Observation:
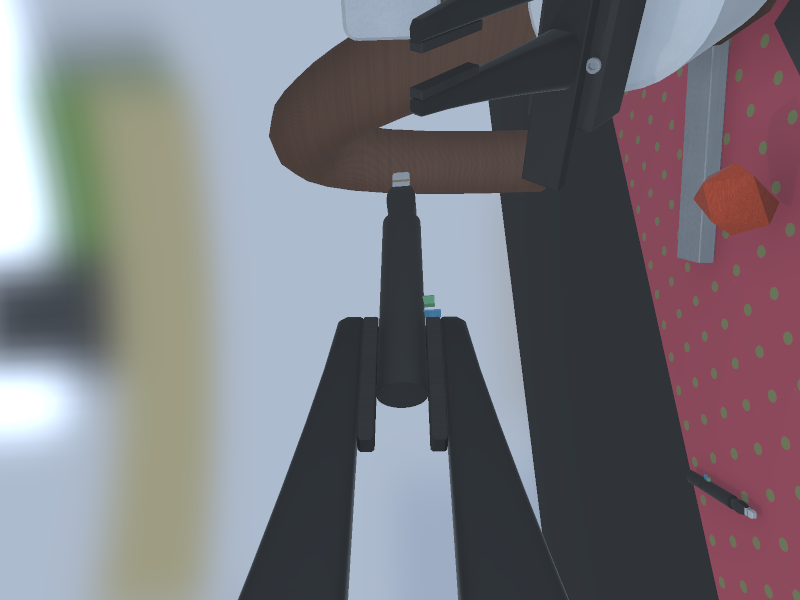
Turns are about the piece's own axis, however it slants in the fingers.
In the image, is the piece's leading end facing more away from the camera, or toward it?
away
